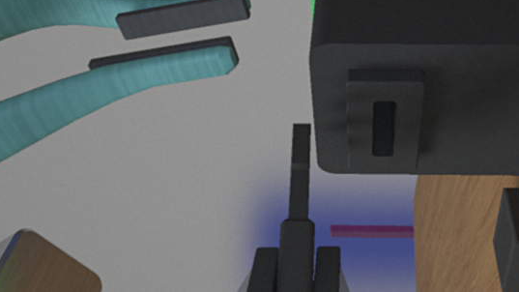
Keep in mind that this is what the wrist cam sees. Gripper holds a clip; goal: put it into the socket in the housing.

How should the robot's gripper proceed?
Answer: Swing the clip's tail end 2° to the left and 12° nearer to the camera, pivoting on its tip. Twist it 4° anticlockwise, as seen from its tail end. Move the clip 21 mm to the right. Then slide it straight in.
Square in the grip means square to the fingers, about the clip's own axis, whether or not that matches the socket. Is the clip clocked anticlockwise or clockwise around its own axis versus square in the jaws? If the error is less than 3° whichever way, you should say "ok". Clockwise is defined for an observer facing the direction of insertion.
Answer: Clockwise
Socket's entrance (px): (384, 130)
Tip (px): (302, 140)
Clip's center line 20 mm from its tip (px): (298, 219)
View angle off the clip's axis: 65°
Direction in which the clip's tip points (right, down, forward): [-0.02, -0.82, 0.57]
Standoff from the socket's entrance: 4 mm
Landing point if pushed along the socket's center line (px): (303, 126)
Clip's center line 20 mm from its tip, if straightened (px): (294, 211)
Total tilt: 13°
